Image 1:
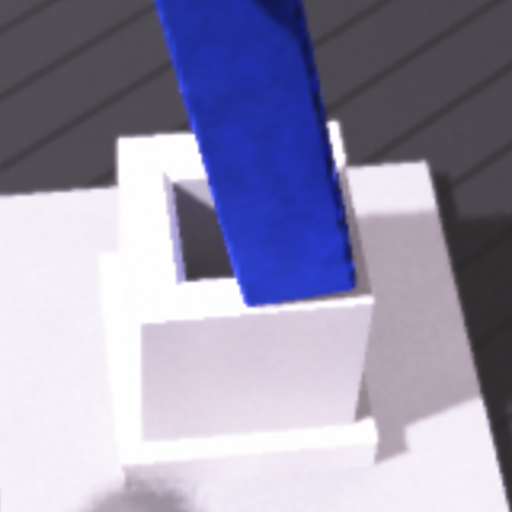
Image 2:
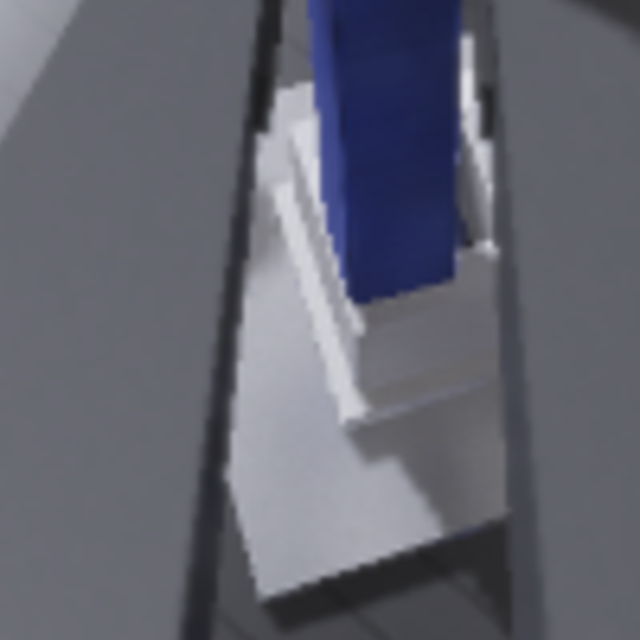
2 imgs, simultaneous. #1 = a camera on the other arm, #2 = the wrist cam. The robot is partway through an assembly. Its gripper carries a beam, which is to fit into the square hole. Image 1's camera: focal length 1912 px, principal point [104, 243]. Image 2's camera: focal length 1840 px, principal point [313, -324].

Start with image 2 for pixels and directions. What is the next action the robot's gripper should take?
Tilt the beam's upper end 2 degrees to the right and 11 degrees nearer to the camera, pivoting on its tip. Twist it 2 degrees anticlockwise, as seen from its upper end. Move the beam 3 mm to the right and 6 mm further from the camera. Then push it straight in.

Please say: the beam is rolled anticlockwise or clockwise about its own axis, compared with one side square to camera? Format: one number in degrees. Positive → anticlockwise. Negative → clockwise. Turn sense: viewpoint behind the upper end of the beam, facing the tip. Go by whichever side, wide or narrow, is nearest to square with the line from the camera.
15

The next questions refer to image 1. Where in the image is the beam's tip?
[294, 252]

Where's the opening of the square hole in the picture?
[241, 218]

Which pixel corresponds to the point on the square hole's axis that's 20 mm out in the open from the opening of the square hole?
[251, 72]

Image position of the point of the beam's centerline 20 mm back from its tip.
[258, 106]

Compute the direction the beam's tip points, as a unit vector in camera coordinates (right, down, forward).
[0.22, 0.59, 0.78]

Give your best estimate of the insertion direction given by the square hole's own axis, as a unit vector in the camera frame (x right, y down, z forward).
[0.02, 0.58, 0.81]

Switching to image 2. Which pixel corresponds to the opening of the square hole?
[426, 193]

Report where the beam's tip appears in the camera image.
[388, 245]

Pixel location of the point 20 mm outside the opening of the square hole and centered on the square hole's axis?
[434, 111]

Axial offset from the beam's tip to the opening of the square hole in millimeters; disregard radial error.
1 mm

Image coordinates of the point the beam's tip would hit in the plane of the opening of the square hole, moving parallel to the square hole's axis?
[388, 249]

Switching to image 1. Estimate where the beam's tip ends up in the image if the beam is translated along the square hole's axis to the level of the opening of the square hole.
[293, 261]

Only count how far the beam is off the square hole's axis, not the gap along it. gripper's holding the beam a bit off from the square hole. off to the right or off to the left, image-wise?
to the right

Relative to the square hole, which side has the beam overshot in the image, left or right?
Right

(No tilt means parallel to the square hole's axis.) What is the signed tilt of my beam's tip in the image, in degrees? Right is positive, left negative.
12°

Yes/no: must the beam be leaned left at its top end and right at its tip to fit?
no
